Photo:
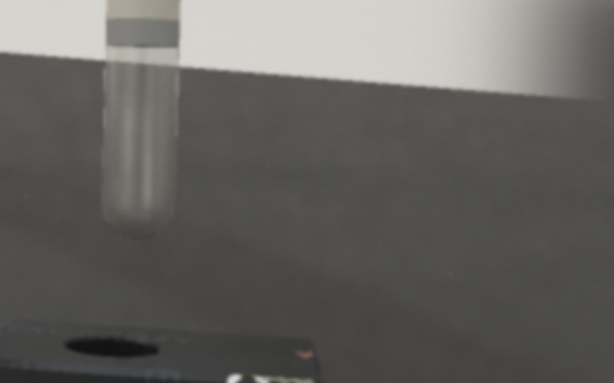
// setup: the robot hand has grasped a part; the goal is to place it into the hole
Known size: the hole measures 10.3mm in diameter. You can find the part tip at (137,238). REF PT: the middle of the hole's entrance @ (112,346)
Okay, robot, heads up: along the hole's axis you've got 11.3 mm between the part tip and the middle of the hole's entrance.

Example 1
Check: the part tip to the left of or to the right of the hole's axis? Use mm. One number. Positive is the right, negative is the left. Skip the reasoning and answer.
+2.2

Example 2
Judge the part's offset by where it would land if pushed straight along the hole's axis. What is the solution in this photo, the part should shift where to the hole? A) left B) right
A

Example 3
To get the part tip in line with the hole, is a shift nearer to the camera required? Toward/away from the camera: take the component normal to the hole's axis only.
Yes

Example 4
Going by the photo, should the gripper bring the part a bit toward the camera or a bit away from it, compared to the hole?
A bit toward the camera, 4.2 mm.

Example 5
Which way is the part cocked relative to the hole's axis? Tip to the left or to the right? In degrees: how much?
Right, 1 degree

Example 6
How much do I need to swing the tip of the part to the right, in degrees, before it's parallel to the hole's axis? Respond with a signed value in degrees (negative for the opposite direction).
-1
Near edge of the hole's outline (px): (111,356)
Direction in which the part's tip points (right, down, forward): [-0.03, 1.00, 0.01]
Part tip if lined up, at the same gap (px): (116,242)
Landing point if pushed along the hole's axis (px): (133,339)
